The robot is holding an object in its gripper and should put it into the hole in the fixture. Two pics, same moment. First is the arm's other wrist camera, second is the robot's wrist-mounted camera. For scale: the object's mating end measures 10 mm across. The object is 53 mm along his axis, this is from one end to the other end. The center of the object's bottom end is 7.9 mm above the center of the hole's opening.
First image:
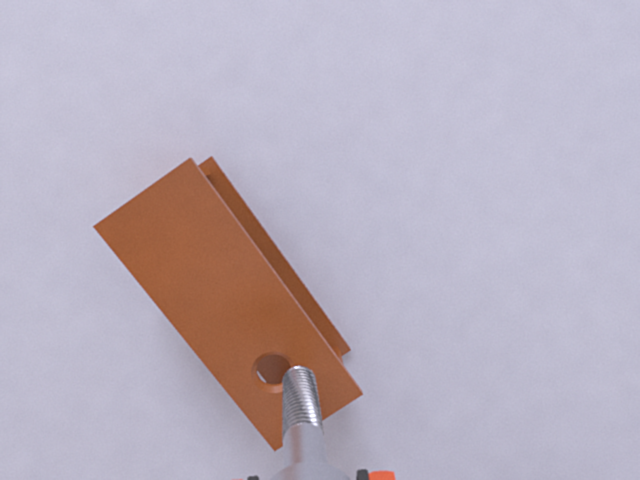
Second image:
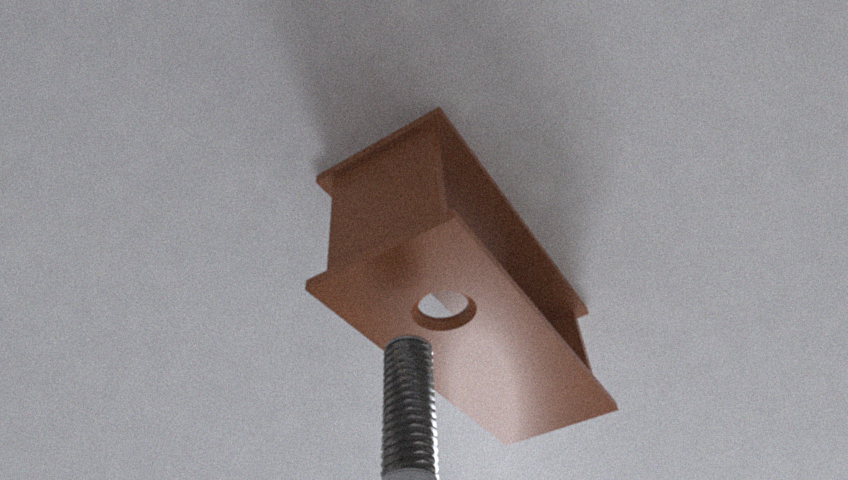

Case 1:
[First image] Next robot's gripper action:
Shift the object 0.0077 m to the left and 0.0017 m away from the viewer. Then slide it straight in.
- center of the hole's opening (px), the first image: (273, 372)
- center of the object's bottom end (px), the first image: (299, 380)
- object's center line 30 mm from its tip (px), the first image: (304, 449)
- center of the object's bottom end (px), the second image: (408, 347)
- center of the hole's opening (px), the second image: (443, 311)
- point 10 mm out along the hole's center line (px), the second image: (447, 352)
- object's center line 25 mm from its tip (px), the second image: (409, 469)
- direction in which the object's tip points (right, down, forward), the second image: [-0.03, -0.71, 0.71]
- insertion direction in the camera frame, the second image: [-0.06, -0.72, 0.69]
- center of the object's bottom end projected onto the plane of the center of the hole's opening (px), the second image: (406, 316)
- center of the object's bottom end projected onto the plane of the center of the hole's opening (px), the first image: (298, 368)
